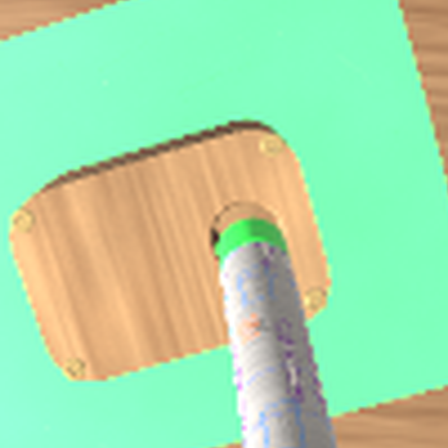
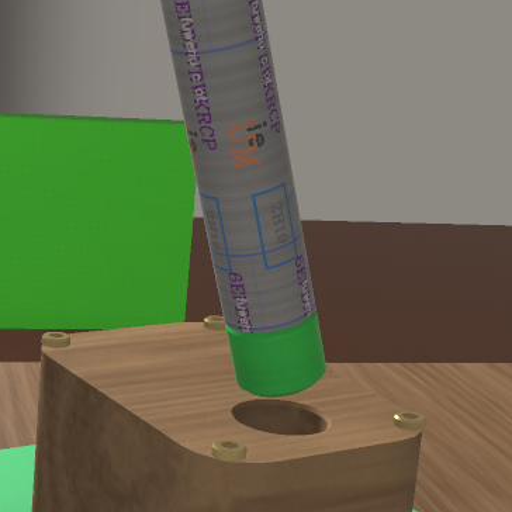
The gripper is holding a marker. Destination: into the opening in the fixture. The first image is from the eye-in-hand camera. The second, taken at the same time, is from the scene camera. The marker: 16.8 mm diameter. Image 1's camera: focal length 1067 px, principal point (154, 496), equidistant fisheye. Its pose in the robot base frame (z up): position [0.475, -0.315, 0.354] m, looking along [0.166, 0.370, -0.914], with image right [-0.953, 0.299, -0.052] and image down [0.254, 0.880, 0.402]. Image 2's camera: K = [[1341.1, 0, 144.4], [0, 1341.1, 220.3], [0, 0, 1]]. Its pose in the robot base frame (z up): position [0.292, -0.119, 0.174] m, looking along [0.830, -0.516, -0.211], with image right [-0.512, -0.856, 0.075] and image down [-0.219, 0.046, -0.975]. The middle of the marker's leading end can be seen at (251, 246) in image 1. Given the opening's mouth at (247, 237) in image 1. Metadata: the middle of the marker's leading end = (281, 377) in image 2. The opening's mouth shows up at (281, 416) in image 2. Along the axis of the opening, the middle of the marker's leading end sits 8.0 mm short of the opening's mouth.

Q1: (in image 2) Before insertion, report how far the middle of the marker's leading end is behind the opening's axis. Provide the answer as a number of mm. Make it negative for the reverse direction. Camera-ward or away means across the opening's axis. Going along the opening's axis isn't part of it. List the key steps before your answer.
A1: Leading end at (281, 377), opening at (281, 416)
Gap along the axis ≈ 8.0 mm
Pushed straight in, it lands at (277, 418)
Its miss has a component of 1.8 px toward the viewer
Scale that way ≈ 1.83 px/mm
Offset = 1.8 / 1.83 = 1.0 mm
Answer: -1.0
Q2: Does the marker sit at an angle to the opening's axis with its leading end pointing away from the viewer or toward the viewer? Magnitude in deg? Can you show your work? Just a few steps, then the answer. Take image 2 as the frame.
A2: If it were straight, the marker would be seen about 72° from end-on
It's seen about 63° from end-on
Its rear end leans 72 - 63 = 9° toward the viewer, so its leading end points away from the viewer
Answer: Away, 9 degrees
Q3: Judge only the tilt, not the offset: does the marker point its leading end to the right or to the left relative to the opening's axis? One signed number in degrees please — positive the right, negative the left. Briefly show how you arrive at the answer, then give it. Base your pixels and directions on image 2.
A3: Leading end at (281, 377)
50 mm back along its center line: (234, 122)
If it were straight, that would be at (308, 110)
The difference has a component of 71.9 px to the left
At about 5.71 px/mm, that's 71.9 / 5.71 = 12.6 mm
Its rear end leans asin(12.6 / 50) = 15° that way, so its leading end points to the right
Answer: 15
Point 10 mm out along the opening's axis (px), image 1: (249, 244)
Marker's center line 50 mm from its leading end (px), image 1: (274, 359)
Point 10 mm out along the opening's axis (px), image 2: (286, 365)
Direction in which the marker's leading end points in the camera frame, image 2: [0.20, 0.92, 0.34]
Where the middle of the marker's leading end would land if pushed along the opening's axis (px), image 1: (250, 241)
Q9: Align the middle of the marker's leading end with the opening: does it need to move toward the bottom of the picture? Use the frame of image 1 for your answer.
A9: No
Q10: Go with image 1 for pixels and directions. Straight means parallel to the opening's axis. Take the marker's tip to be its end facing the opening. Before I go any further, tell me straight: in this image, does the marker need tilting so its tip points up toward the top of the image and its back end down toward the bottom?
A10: No
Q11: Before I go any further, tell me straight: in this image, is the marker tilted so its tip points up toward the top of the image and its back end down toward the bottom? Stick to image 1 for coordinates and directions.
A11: Yes
